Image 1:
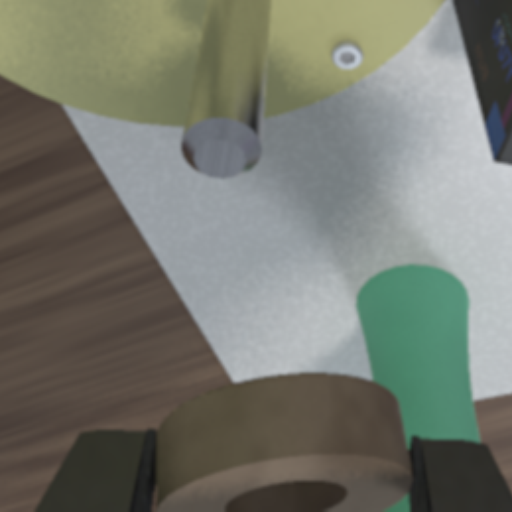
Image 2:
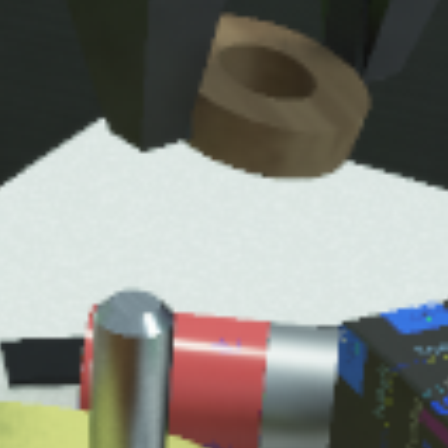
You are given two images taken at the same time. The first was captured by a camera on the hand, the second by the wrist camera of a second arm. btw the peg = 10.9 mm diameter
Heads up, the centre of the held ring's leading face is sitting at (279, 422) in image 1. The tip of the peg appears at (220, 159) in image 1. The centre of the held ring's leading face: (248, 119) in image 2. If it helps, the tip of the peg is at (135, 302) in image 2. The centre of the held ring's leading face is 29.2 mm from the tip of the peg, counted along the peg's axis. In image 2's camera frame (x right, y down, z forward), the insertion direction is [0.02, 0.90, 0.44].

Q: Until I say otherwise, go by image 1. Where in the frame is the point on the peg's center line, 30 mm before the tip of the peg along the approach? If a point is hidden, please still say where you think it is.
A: (193, 370)

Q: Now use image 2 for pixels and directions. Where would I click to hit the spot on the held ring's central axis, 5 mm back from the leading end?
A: (261, 87)

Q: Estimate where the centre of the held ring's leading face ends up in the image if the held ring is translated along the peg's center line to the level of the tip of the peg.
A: (233, 316)

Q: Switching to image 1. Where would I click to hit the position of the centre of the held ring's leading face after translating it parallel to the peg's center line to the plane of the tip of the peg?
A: (285, 213)

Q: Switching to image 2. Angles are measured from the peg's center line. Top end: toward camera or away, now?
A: toward

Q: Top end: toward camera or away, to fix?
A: away

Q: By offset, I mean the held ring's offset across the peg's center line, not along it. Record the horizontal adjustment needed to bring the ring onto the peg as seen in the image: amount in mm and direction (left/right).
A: 13 mm left

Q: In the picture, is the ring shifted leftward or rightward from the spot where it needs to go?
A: It's shifted rightward.

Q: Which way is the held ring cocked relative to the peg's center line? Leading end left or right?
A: left

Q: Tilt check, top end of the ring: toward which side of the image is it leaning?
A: Right

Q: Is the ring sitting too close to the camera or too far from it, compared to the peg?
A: Too close

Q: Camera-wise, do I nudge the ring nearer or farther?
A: farther

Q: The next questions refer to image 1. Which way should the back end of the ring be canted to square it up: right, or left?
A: It should be canted left.

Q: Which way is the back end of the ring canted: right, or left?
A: It's canted right.
